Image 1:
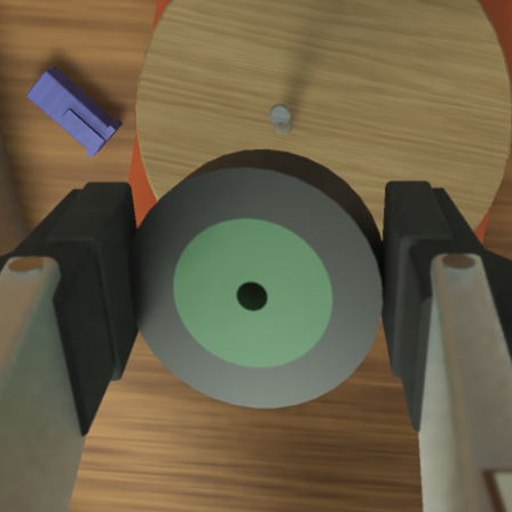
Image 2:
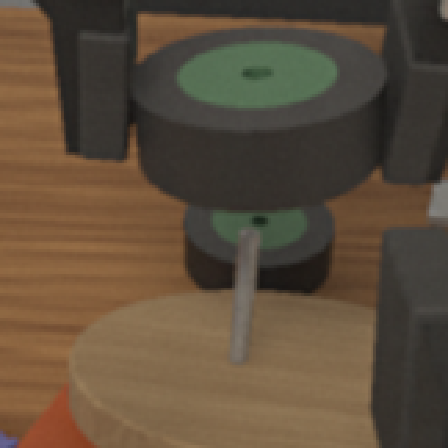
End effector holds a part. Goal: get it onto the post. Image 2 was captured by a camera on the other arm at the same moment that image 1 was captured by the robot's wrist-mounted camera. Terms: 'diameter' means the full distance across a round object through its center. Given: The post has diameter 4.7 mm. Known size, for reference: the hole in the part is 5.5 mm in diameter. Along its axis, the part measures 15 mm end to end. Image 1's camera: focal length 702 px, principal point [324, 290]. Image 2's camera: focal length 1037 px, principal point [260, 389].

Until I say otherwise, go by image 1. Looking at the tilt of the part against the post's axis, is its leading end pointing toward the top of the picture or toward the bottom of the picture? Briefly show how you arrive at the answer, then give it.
Leading end at [268, 264]
10 mm back along its center line: [258, 284]
If it were straight, that would be at [266, 270]
The difference has a component of 14.0 px toward the bottom of the picture
At about 5.55 px/mm, that's 14.0 / 5.55 = 2.5 mm
Its tail end leans asin(2.5 / 10) = 14° that way, so its leading end points toward the top of the picture
Final answer: up
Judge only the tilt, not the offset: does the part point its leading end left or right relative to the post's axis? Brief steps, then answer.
Leading end at [268, 264]
10 mm back along its center line: [258, 284]
If it were straight, that would be at [266, 270]
The difference has a component of 8.0 px left
At about 5.6 px/mm, that's 8.0 / 5.6 = 1.4 mm
Its tail end leans asin(1.4 / 10) = 8° that way, so its leading end points right
Final answer: right
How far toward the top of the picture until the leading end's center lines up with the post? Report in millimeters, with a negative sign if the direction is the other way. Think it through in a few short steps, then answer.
Leading end at [268, 264], post at [279, 114]
Gap along the axis ≈ 23.3 mm
Pushed straight on, it lands at [273, 253]
Its miss has a component of 139.4 px toward the bottom of the picture
Scale that way ≈ 4.56 px/mm
Offset = 139.4 / 4.56 = 30.6 mm
Final answer: 30.6
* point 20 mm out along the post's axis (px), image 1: [275, 103]
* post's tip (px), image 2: [250, 230]
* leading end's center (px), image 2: [260, 153]
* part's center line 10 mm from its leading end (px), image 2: [258, 102]
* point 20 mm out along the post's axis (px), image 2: [258, 139]
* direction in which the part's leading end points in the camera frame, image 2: [0.04, 0.77, 0.64]
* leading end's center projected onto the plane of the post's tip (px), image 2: [249, 274]
